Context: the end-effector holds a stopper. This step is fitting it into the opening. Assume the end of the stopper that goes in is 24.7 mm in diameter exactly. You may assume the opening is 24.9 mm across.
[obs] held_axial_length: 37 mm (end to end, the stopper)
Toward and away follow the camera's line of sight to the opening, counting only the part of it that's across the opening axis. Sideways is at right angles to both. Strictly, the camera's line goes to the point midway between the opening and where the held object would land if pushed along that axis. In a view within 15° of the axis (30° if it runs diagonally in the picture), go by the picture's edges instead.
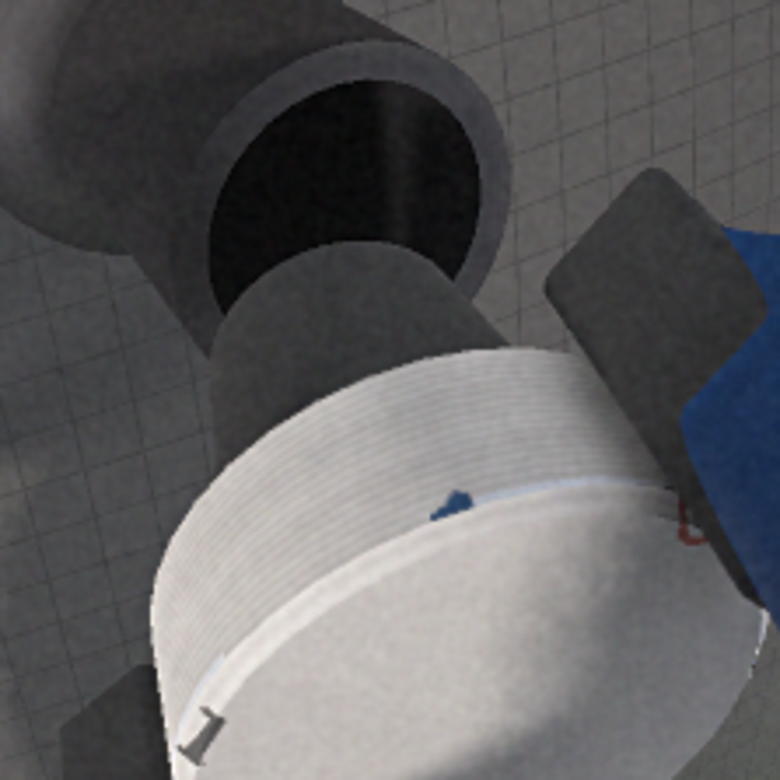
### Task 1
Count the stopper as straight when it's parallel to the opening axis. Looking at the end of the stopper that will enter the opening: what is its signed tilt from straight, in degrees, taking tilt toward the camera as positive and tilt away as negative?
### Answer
-3°
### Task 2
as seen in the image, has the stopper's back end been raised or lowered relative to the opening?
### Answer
it's been lowered.
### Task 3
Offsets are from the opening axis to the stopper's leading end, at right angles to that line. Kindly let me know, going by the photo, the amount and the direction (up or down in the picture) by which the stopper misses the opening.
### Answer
Down, 7.7 mm
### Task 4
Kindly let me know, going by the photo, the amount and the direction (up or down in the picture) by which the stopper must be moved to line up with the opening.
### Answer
Up, 7.7 mm
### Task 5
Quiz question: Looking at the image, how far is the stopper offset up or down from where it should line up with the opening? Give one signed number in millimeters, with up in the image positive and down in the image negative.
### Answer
-7.7 mm
